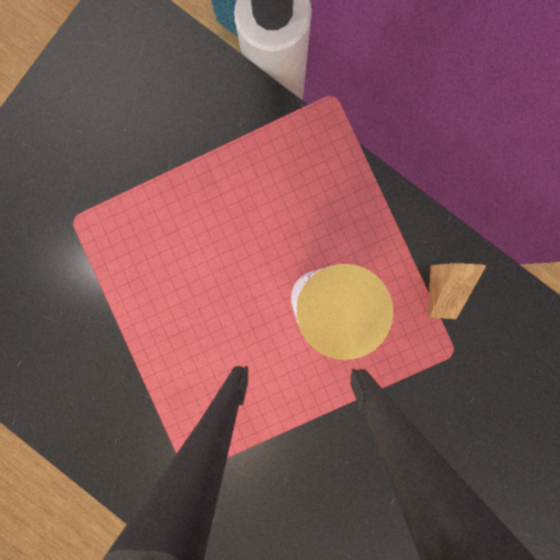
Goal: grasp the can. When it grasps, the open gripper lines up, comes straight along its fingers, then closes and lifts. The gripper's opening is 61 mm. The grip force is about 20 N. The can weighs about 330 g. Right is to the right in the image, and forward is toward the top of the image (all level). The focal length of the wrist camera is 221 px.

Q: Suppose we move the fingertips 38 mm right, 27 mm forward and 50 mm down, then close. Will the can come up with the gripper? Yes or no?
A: No

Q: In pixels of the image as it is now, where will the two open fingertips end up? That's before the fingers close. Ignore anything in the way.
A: [304, 315] and [378, 316]

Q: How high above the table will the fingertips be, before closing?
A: 92 mm

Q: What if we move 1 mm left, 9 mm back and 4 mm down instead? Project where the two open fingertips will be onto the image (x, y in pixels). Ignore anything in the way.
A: [247, 384] and [346, 387]

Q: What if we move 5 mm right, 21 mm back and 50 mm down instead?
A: [264, 373] and [339, 375]

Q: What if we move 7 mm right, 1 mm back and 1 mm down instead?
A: [260, 374] and [361, 377]

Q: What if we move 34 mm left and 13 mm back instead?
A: [193, 394] and [294, 397]

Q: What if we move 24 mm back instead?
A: [248, 413] and [350, 416]

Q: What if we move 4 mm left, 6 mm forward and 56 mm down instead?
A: [254, 338] and [326, 339]

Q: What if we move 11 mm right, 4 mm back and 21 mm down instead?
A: [269, 366] and [357, 369]

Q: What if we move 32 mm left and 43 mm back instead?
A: [196, 443] and [297, 446]
